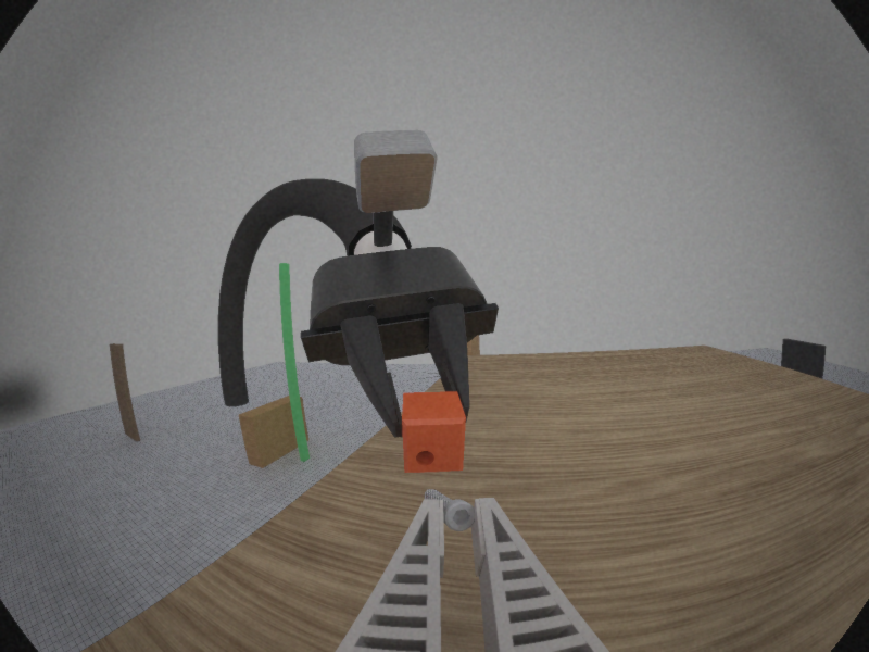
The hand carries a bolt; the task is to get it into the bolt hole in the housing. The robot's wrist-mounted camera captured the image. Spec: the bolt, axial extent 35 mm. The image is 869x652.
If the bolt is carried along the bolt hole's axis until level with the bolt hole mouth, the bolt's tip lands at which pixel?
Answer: [429, 475]

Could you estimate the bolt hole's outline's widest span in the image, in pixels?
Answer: 18 px

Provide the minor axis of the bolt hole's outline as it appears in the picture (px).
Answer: 14 px

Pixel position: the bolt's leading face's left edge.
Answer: [423, 496]

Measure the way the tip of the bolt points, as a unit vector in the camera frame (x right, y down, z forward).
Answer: [-0.25, 0.32, 0.91]

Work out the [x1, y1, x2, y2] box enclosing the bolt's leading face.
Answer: [423, 488, 438, 502]

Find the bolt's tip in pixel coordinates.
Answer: [431, 495]

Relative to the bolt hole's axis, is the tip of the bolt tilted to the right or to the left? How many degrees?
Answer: left, 13°

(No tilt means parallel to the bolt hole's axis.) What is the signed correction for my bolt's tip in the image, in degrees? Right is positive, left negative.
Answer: 13°

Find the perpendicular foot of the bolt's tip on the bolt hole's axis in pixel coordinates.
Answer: [426, 478]

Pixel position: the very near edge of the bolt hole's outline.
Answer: [424, 451]

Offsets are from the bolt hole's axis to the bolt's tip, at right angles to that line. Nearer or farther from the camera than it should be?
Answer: farther

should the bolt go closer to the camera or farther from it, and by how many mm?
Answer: closer to the camera, 9 mm

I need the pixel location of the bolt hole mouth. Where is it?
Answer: [425, 458]

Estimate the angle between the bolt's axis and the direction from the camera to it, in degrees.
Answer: 18°

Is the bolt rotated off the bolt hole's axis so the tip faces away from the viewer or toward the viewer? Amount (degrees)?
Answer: away, 31°

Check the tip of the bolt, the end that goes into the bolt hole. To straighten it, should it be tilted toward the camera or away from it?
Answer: Toward the camera

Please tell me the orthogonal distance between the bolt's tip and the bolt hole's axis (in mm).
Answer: 10 mm
